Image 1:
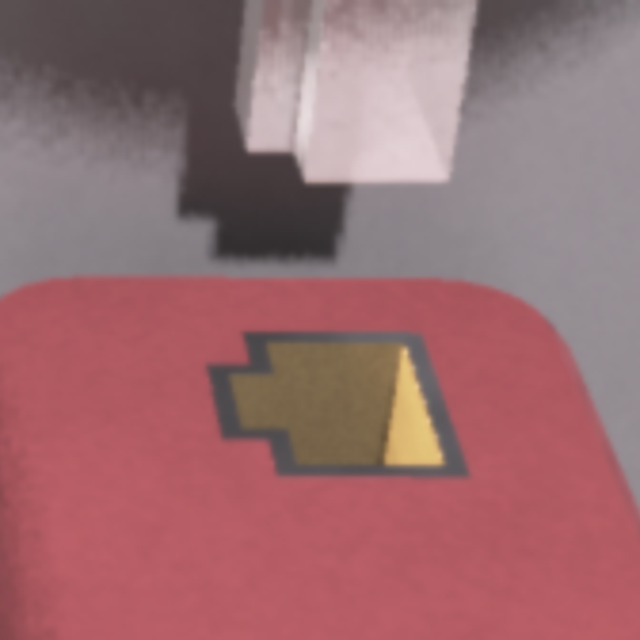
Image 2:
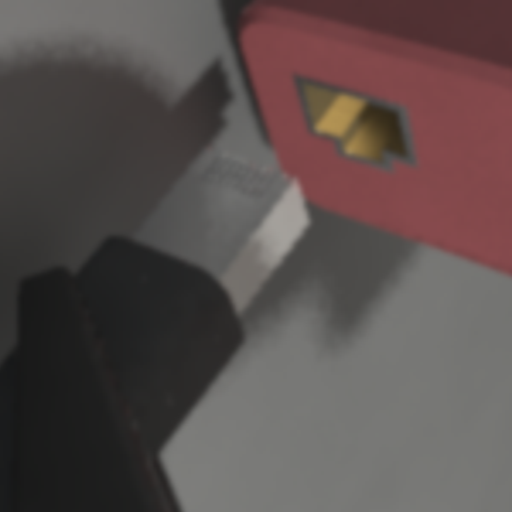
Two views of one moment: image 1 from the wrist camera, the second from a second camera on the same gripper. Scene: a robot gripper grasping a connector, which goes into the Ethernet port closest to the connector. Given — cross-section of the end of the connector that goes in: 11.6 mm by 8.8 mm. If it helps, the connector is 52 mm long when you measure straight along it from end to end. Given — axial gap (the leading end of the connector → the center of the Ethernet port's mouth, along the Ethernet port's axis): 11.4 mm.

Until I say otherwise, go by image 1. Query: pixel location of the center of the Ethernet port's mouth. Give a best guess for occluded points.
(352, 402)
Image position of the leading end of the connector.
(356, 131)
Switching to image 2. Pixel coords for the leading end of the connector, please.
(258, 183)
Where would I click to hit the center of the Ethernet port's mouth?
(355, 120)
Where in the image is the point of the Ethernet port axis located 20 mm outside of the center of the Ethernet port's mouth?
(254, 254)
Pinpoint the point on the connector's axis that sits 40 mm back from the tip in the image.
(22, 479)
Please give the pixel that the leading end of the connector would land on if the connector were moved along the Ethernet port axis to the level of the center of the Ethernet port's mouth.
(314, 110)
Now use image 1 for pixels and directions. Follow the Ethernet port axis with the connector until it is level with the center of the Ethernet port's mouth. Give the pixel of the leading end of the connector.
(325, 348)
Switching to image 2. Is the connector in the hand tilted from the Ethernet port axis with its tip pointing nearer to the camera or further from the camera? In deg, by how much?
Nearer, 0.4 degrees
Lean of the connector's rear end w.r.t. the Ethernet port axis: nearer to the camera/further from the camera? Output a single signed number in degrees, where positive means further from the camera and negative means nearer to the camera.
+0.4
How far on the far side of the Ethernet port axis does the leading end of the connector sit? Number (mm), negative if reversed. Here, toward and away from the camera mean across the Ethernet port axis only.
+3.5
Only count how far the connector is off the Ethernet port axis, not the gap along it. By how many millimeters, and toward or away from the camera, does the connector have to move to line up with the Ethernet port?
3.5 mm toward the camera.
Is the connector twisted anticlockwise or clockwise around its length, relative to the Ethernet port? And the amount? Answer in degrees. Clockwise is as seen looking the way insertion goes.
0.0 degrees
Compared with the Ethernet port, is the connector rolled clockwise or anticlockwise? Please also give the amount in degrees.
0.0 degrees
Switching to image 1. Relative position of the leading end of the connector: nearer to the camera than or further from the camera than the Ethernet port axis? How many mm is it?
Further, 5.2 mm
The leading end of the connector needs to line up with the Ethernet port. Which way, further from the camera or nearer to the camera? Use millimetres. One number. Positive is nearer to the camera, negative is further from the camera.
+5.2
